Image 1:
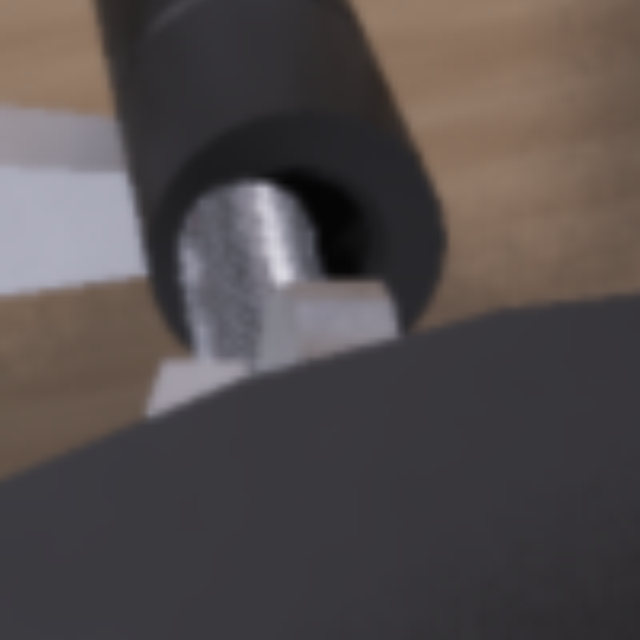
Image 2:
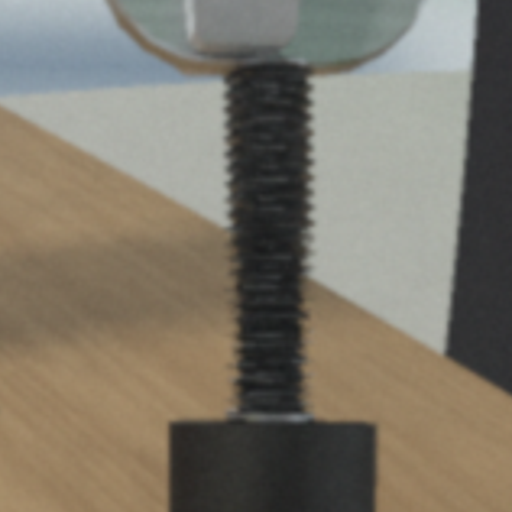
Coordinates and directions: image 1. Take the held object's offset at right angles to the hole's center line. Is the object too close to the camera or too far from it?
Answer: Too close

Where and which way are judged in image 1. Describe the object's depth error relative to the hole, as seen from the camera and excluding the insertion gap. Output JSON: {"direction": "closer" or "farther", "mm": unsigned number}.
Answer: {"direction": "closer", "mm": 1.4}

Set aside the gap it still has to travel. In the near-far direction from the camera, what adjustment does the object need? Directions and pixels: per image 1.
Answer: Move it farther from the camera.

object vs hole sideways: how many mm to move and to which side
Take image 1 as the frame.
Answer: 2.2 mm, right

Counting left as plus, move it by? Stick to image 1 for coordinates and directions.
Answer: -2.2 mm
